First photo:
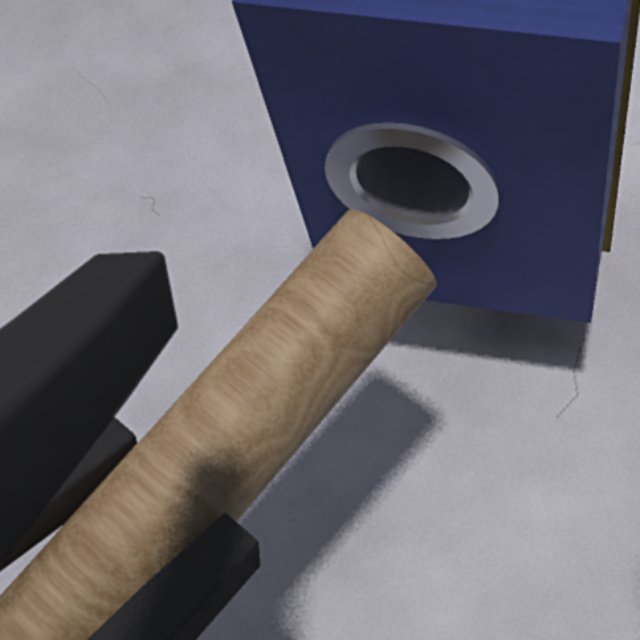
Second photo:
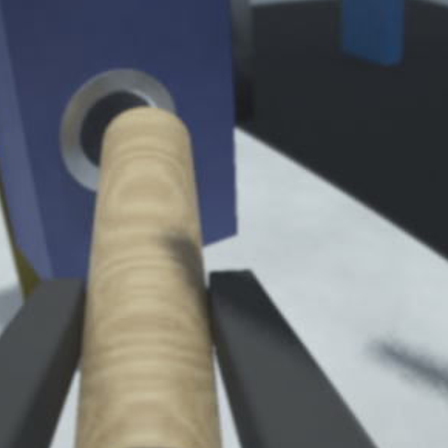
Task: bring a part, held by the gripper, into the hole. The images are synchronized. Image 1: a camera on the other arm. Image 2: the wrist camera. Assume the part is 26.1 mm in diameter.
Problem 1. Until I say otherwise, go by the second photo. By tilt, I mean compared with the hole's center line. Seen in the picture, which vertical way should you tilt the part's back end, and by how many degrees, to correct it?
Up, 25°
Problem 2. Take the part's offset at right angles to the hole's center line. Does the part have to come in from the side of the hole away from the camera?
No
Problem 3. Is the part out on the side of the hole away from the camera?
No
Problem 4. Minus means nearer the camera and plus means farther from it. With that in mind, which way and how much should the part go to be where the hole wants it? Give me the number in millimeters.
+1.1 mm
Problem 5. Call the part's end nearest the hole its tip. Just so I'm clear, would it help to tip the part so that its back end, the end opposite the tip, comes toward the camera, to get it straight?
No
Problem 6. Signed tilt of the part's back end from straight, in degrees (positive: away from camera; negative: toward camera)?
-17°
